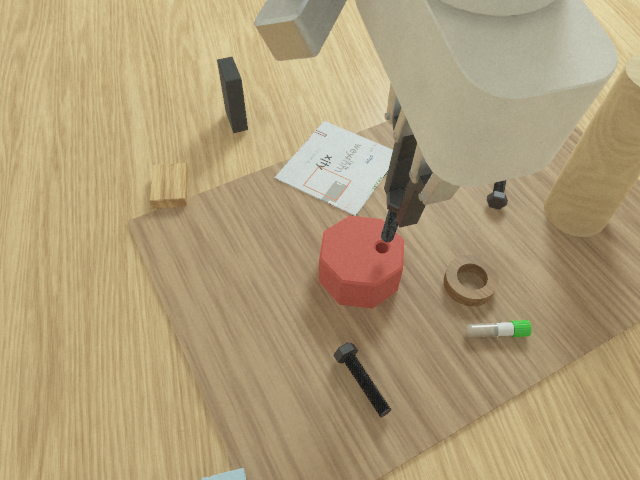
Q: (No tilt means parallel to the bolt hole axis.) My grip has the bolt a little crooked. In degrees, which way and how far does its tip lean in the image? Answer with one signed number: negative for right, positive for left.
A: 3.8°

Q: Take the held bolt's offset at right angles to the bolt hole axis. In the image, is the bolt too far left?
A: No

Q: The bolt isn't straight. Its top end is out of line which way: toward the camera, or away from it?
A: toward

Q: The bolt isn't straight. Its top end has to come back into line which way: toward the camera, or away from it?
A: away
